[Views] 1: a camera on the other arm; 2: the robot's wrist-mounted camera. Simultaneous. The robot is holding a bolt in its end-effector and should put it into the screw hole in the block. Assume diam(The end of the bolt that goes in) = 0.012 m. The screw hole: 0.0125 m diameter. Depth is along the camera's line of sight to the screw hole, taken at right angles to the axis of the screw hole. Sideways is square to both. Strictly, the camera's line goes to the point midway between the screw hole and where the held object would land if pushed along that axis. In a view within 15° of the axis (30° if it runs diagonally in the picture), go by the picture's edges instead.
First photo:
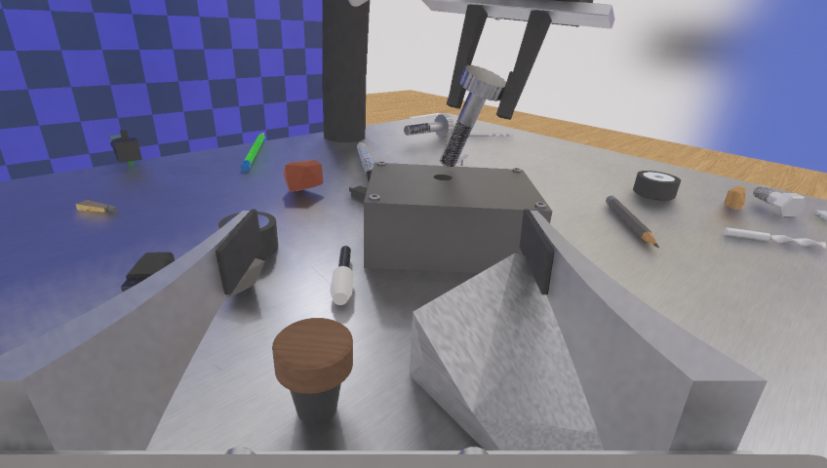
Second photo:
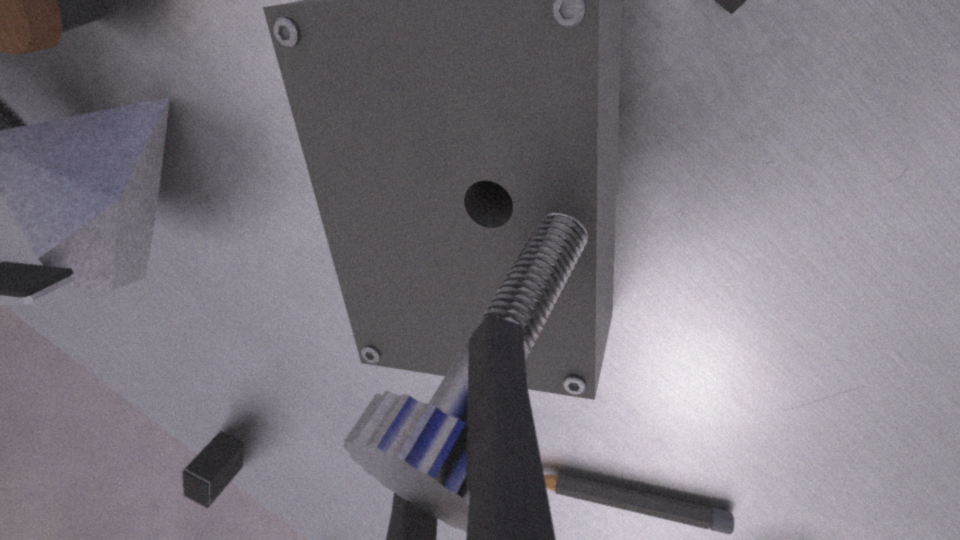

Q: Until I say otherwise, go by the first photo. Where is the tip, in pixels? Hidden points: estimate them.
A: (447, 163)
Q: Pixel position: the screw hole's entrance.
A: (442, 177)
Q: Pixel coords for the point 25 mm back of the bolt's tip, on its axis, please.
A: (461, 131)
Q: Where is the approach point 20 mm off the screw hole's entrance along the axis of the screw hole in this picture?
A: (445, 147)
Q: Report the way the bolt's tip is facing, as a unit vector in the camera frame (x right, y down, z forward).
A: [-0.33, 0.74, 0.58]
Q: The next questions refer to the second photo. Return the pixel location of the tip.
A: (564, 230)
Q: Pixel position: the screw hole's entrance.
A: (488, 204)
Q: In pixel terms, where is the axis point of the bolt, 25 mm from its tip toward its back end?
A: (517, 312)
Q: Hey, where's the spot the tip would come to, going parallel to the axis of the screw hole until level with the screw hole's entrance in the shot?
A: (567, 223)
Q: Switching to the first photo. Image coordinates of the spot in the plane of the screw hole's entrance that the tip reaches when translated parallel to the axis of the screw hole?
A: (446, 168)
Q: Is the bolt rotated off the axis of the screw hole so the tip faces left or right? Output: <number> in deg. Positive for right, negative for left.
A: -17.7
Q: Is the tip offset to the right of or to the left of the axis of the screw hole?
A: Right
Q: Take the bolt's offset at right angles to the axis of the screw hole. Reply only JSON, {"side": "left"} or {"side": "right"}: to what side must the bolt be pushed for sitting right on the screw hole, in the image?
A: {"side": "left"}
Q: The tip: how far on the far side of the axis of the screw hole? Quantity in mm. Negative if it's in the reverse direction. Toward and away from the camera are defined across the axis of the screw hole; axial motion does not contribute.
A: +19.4
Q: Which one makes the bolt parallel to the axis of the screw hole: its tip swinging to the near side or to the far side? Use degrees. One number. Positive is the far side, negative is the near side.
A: -10.7
